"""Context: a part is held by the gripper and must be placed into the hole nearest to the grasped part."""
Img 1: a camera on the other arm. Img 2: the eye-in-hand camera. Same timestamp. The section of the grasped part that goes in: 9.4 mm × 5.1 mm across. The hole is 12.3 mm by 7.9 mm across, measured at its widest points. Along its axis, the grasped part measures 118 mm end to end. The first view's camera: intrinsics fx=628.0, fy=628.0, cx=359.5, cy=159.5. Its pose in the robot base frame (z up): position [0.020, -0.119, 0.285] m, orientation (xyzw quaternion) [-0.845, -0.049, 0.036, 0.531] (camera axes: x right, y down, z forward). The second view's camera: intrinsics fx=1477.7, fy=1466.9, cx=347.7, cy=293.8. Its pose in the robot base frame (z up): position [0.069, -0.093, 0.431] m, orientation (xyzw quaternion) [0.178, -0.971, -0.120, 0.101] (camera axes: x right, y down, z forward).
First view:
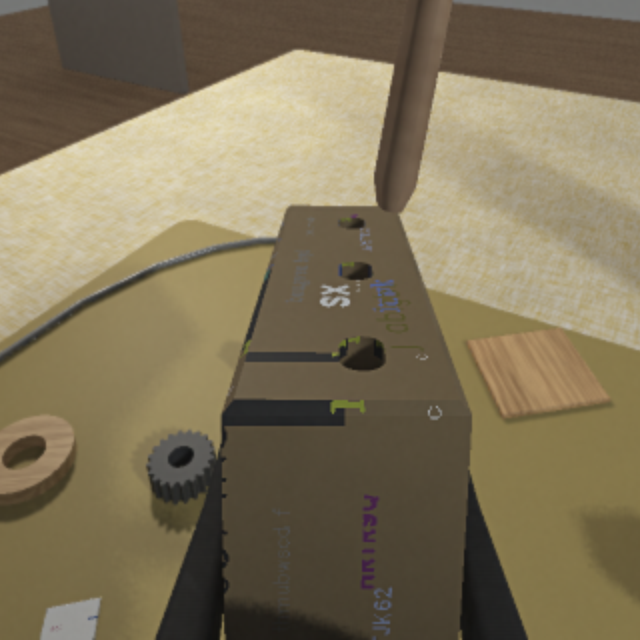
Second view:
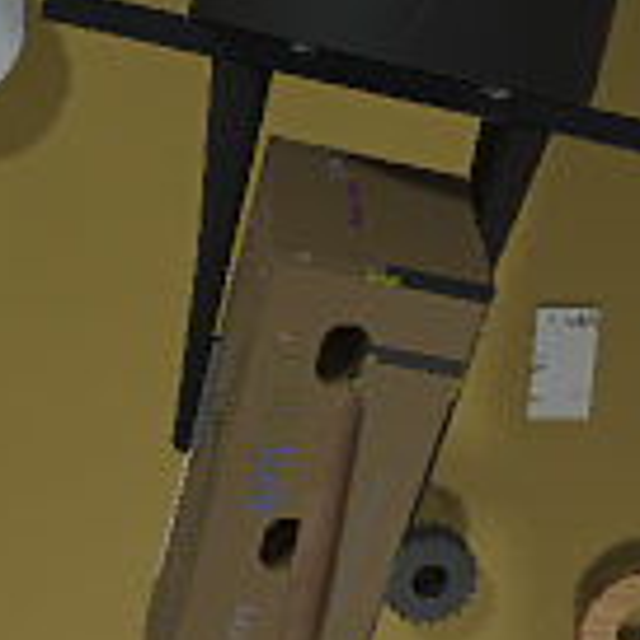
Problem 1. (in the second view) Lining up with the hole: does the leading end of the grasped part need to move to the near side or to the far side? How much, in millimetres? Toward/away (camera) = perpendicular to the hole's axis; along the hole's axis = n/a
far side, 10.1 mm

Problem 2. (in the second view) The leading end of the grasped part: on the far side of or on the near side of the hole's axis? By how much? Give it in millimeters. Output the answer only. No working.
near side, 10.1 mm

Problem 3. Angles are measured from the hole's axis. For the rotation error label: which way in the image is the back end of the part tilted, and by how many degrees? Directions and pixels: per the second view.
Left, 10°

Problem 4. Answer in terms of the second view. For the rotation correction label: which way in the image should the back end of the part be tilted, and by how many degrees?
Right, 10°

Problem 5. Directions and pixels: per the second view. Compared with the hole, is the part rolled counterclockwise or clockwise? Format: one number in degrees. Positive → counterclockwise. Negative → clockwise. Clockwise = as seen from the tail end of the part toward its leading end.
11

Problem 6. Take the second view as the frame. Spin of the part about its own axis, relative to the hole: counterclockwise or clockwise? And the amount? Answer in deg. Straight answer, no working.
counterclockwise, 11°
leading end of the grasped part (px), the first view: [389, 208]
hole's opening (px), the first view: [362, 352]
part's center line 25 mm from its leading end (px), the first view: [421, 39]
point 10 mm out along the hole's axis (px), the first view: [363, 297]
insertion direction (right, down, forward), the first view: [-0.02, 0.98, 0.18]
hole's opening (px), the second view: [342, 356]
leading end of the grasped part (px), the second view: [348, 403]
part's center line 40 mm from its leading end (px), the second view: [308, 596]
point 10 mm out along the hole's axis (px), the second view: [345, 390]
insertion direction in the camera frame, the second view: [-0.05, -0.50, 0.86]
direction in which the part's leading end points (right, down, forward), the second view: [0.12, -0.51, 0.85]
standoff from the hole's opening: 28.0 mm
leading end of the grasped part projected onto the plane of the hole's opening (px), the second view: [339, 302]
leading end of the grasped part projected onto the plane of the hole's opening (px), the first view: [383, 382]

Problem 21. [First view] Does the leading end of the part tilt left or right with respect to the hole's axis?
left

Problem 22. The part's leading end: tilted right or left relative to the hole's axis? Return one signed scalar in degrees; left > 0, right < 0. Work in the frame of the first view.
9
